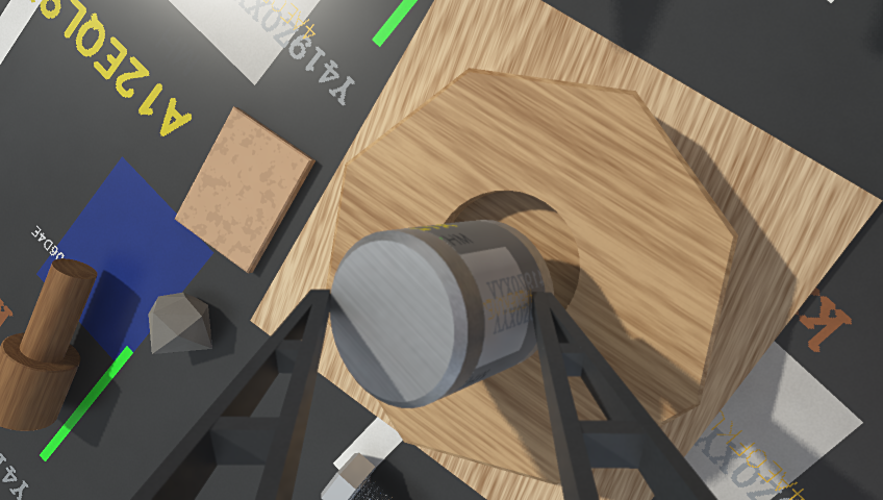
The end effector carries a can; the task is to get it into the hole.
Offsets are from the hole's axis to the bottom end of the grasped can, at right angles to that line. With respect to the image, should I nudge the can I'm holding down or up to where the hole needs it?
up

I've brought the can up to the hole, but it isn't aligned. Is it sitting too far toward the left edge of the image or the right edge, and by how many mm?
The left edge, 1.5 mm

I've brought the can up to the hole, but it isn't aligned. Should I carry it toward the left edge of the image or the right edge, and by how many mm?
The right edge, 1.5 mm

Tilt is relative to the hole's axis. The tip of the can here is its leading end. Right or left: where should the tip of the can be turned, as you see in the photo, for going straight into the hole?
left

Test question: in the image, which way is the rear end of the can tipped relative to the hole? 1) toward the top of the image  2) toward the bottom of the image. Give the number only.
2
